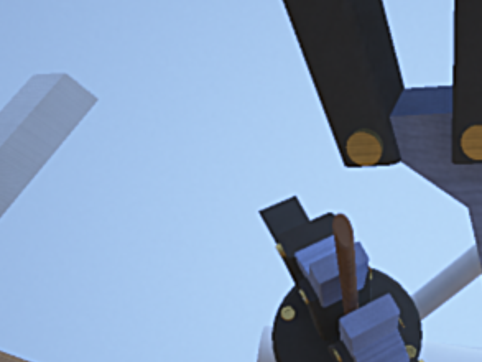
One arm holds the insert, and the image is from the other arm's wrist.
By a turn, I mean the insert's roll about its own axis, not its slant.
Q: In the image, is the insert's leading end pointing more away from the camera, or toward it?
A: Toward
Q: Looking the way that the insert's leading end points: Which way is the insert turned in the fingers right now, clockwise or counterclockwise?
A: Counterclockwise
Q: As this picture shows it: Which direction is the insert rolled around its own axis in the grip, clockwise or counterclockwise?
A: Clockwise
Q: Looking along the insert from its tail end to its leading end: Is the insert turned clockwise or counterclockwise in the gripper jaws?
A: Counterclockwise
